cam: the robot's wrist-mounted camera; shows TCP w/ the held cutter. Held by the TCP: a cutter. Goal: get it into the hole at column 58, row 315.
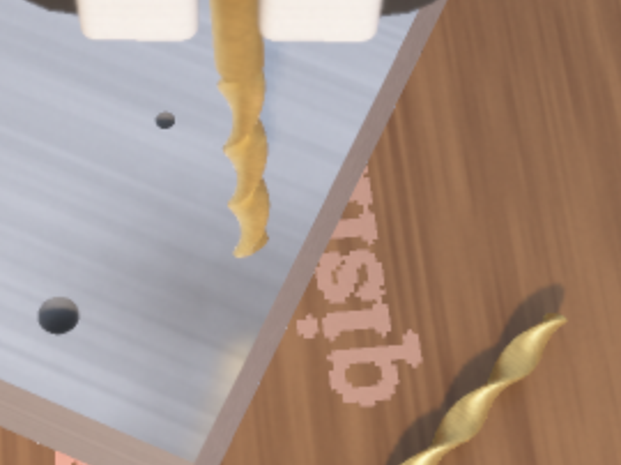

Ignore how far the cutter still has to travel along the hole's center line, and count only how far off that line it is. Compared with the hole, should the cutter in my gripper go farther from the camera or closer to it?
It should go closer to the camera.
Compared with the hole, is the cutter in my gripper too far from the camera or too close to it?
It's too far from the camera.
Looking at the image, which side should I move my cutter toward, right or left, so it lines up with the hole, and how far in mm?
Left, 19.8 mm
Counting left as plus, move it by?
19.8 mm
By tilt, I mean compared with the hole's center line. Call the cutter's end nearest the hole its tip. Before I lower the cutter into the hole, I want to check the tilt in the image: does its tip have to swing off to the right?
No
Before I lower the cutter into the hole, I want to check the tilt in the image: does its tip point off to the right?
Yes
